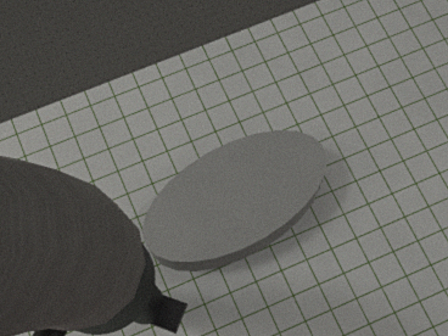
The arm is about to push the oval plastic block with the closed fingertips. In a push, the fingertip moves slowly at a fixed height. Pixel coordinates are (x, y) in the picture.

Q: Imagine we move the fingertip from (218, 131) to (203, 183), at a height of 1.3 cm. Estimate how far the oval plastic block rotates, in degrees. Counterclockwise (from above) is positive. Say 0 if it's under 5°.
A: 17
